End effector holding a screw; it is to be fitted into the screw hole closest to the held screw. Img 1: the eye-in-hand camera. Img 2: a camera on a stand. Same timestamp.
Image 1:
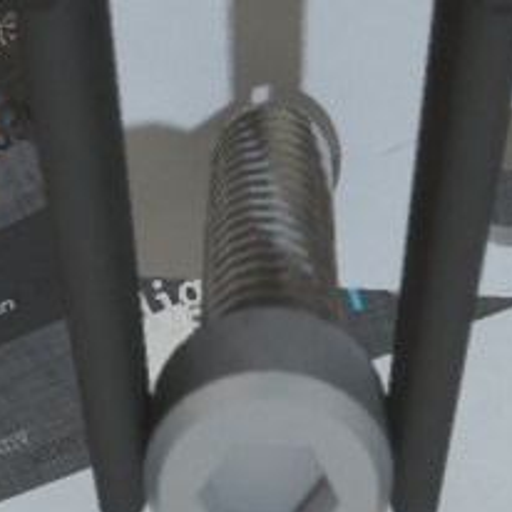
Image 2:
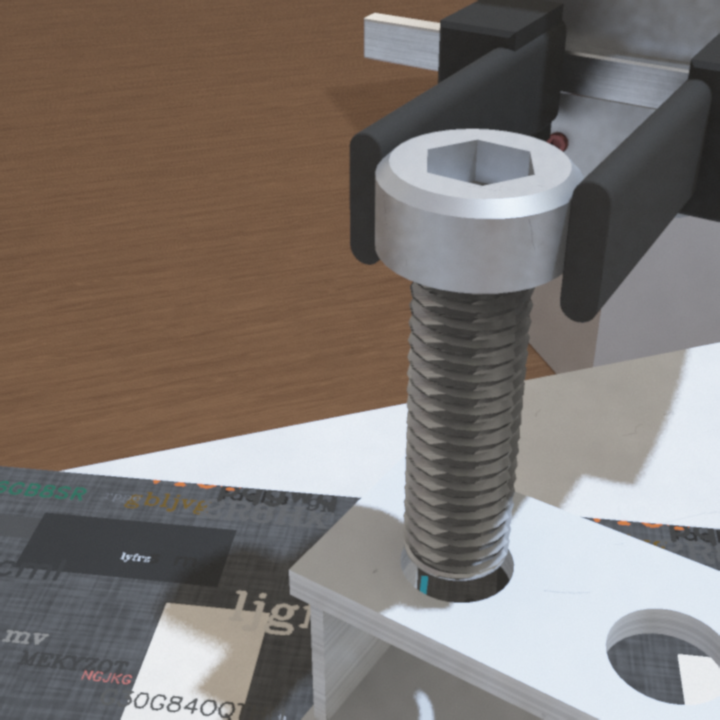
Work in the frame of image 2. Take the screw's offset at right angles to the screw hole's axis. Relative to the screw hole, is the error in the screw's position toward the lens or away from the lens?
Away from the lens
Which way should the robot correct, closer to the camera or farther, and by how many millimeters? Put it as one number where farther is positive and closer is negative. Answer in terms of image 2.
-1 mm
